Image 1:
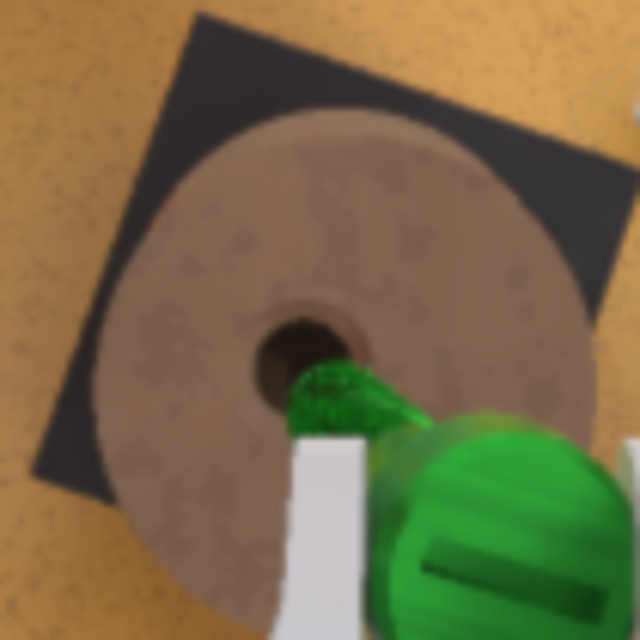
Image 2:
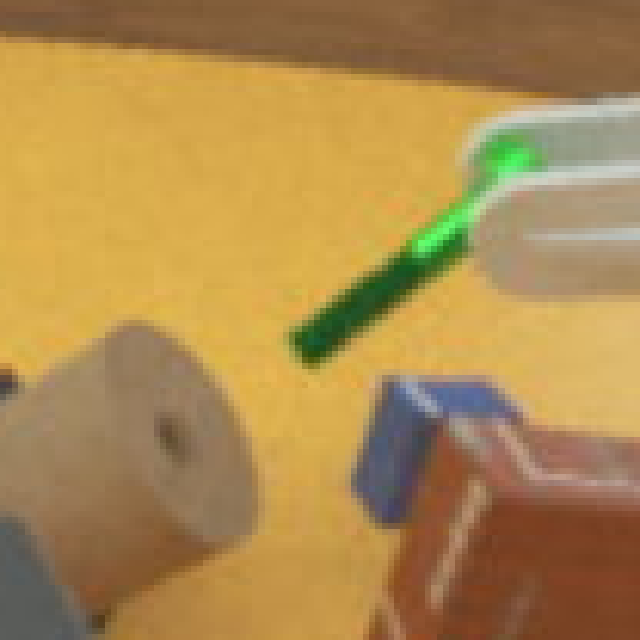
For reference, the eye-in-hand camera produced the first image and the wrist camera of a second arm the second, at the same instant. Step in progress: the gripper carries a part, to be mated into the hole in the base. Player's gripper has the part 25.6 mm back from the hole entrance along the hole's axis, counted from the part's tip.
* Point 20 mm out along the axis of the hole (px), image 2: (275, 384)
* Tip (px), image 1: (336, 414)
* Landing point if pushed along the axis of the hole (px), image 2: (176, 426)
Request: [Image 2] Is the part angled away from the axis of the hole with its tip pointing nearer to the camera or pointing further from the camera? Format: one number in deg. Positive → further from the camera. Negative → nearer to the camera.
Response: -9
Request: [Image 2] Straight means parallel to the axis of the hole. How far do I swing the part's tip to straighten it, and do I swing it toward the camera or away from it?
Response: 9°, away from the camera
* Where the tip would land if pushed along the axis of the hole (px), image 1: (332, 356)
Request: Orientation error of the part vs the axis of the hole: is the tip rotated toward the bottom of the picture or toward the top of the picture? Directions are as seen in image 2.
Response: Down
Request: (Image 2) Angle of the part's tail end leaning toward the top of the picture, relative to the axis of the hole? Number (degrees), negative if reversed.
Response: +6
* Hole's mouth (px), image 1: (303, 373)
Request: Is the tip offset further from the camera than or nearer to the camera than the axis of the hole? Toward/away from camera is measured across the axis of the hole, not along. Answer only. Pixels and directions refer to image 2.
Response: Further
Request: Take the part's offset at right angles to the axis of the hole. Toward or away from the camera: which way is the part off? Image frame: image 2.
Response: Away from the camera
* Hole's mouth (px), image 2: (180, 440)
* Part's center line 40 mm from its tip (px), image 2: (498, 200)
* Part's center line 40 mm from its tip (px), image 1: (473, 541)
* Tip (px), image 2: (298, 353)
